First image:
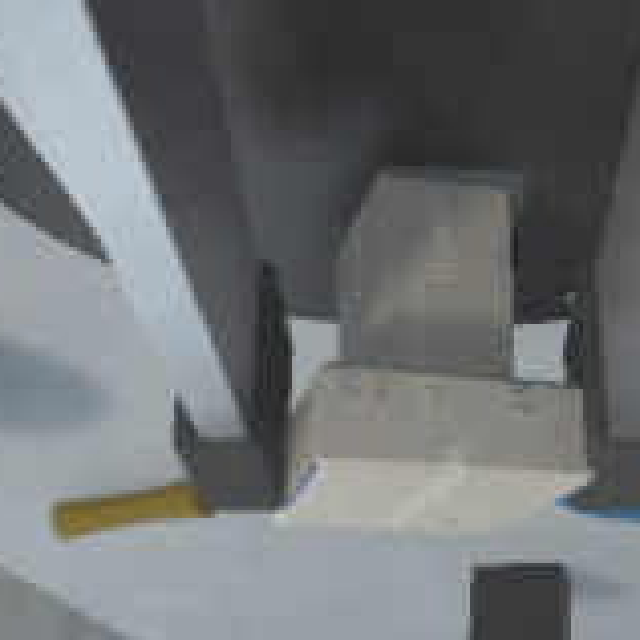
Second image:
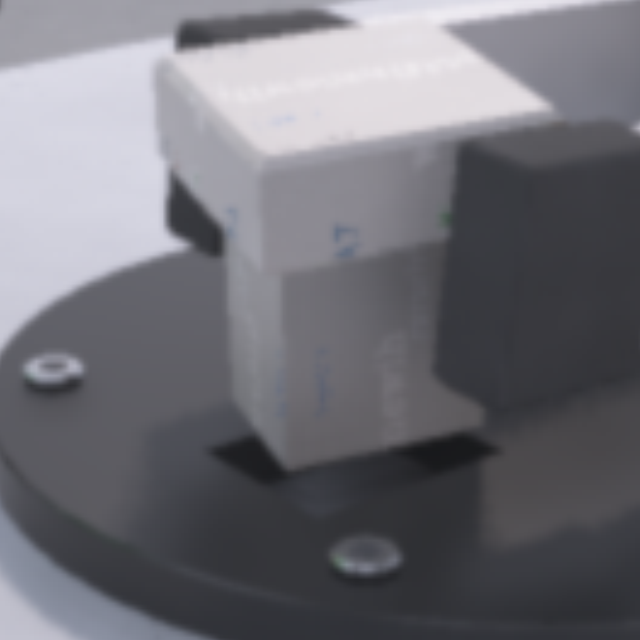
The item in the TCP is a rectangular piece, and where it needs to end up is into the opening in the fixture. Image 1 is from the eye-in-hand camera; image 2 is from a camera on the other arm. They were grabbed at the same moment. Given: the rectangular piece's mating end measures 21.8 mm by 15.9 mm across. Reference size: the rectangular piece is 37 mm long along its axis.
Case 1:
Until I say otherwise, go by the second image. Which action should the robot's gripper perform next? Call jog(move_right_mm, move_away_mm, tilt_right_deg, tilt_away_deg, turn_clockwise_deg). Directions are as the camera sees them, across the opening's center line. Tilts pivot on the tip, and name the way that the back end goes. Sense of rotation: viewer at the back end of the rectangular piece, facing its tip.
jog(-0.1, -5.0, 2, 6, -16)
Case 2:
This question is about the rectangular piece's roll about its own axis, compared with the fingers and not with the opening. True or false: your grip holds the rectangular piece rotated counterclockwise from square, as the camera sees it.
False
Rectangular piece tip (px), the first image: (418, 222)
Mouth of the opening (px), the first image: (449, 223)
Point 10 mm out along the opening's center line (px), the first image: (445, 289)
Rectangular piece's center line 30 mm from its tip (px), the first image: (421, 448)
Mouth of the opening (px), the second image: (354, 450)
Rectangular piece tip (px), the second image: (356, 411)
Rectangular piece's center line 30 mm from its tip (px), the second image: (353, 147)
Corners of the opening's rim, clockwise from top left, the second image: (202, 450), (387, 393), (505, 451), (317, 517)
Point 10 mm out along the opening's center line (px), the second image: (357, 361)
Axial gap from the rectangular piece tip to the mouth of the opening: 2.2 mm
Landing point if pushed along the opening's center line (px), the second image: (356, 430)
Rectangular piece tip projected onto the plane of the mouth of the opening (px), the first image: (419, 208)
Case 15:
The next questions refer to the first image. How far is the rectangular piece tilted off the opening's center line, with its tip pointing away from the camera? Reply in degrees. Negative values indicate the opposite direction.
-6
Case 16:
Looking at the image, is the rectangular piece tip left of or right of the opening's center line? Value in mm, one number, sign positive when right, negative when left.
-3.9
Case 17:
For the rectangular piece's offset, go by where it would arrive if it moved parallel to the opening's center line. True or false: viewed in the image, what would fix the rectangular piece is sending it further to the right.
True
